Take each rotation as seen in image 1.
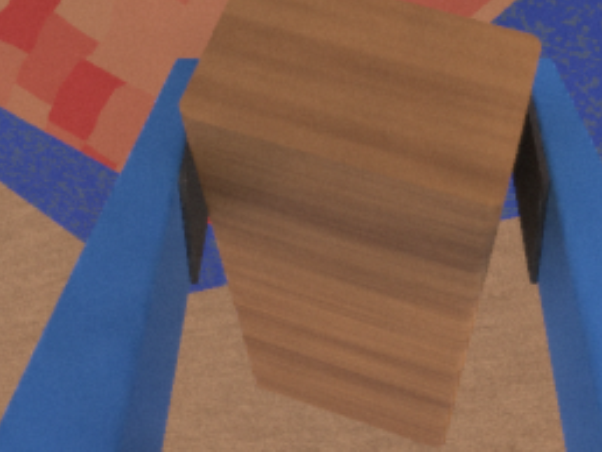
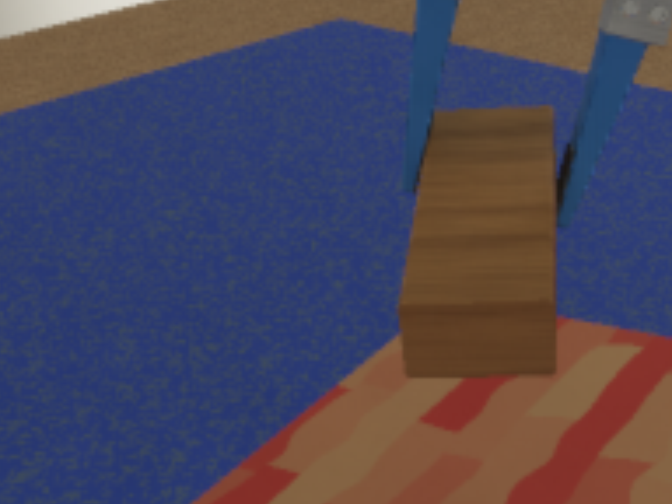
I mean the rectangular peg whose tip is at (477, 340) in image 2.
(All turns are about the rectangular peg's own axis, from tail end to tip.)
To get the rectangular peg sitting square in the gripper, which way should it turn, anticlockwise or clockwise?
Anticlockwise
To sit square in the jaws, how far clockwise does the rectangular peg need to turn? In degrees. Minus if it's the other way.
-17
